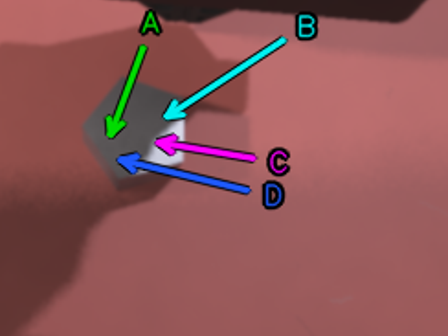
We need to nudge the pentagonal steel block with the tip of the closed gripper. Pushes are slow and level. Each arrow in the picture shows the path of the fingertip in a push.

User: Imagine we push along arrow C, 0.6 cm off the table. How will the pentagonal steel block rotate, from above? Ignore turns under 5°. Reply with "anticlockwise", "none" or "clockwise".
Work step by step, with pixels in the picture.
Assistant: The push goes from [253, 158] to [158, 142].
In the picture, it goes mostly left.
The center of mass is at [136, 135]. Projected to the push's height, it's at [135, 139].
The push's line passes through the center of mass.
Pushing left, through the center of mass, slides it with almost no turn.
Answer: none
